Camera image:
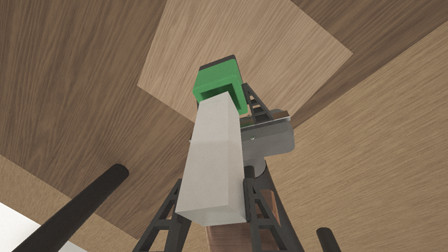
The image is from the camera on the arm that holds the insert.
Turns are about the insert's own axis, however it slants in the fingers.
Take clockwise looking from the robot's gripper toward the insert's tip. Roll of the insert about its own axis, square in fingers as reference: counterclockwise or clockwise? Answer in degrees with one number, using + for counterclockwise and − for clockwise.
24
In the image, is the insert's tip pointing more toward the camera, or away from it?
Away
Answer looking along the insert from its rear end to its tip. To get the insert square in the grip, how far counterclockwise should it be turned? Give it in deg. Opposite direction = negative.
-24
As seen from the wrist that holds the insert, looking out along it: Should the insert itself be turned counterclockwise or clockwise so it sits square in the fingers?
Clockwise
